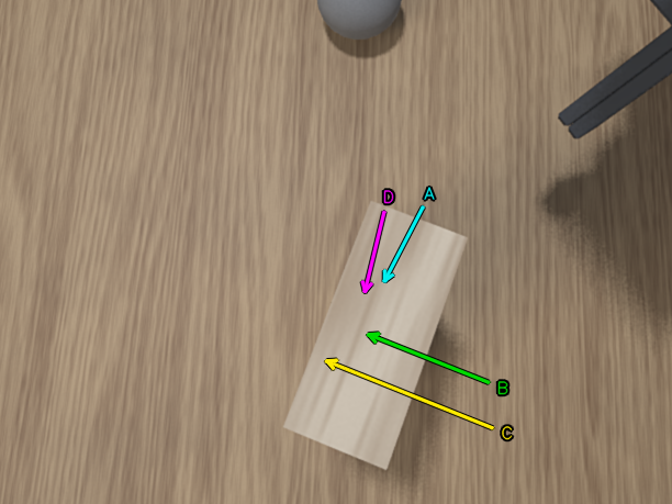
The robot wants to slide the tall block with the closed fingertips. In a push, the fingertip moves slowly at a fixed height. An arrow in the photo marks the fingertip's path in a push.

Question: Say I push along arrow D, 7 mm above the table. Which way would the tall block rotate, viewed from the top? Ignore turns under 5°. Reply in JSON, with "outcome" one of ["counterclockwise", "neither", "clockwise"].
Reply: {"outcome": "neither"}

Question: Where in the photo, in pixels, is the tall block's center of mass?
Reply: (363, 329)

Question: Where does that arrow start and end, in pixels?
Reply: From (384, 212) to (364, 291)
